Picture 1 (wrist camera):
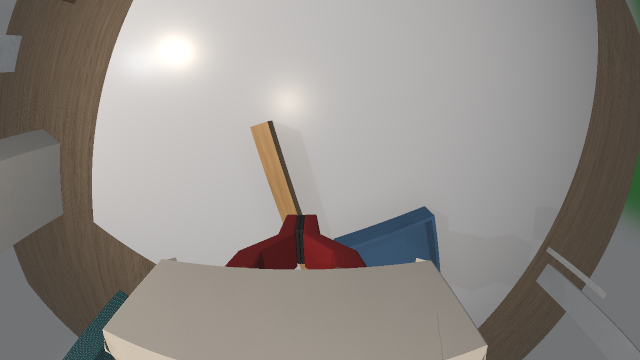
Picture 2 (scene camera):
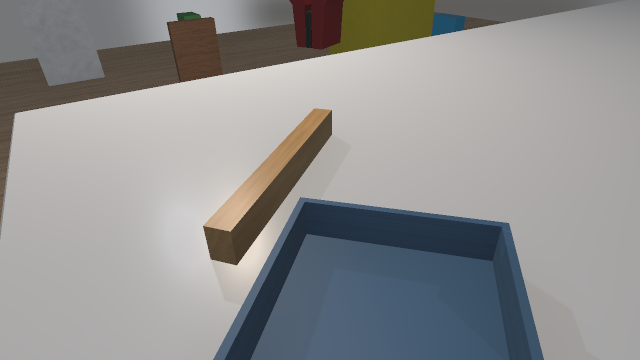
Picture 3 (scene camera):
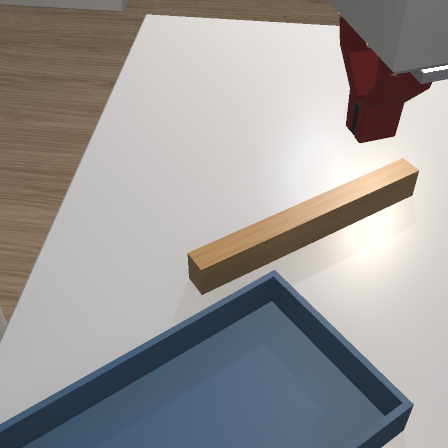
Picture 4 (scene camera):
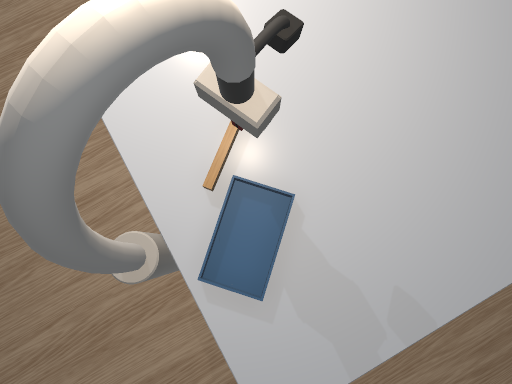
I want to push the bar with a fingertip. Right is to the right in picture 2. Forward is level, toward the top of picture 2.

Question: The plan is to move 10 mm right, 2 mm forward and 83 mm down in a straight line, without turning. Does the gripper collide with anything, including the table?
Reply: No.
